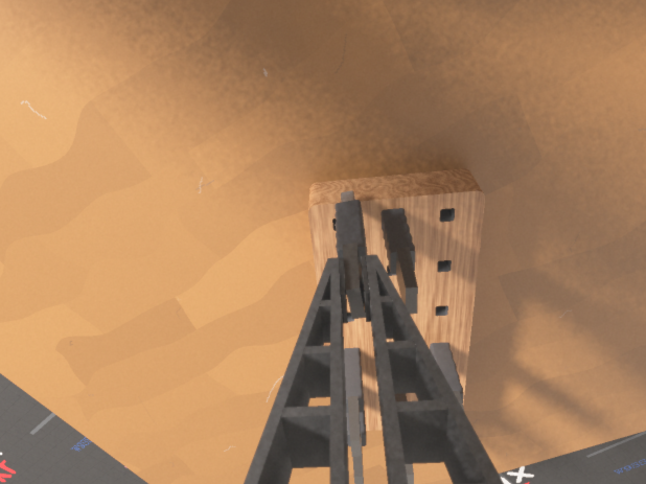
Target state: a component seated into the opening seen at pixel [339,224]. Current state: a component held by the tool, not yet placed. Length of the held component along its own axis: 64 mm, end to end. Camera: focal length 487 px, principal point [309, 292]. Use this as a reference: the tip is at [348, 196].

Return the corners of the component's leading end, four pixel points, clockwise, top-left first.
[342, 192], [352, 190], [354, 200], [343, 202]

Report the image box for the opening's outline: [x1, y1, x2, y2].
[332, 217, 347, 231]

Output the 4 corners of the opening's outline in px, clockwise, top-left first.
[332, 218], [346, 217], [347, 229], [333, 231]

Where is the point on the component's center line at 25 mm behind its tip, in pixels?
[350, 229]

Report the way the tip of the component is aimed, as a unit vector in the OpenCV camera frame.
[0.03, -0.59, 0.81]

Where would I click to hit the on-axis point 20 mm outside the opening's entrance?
[340, 251]

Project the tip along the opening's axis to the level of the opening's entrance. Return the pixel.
[347, 194]

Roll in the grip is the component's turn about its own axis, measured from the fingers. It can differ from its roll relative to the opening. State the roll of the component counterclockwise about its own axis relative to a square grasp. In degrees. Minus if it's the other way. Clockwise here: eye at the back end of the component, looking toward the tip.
+6

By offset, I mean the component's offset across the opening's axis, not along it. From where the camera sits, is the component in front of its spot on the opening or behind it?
in front

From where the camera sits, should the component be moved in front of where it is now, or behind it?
behind

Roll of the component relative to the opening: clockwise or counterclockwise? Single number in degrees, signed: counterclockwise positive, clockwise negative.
+6

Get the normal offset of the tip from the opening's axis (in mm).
12.5
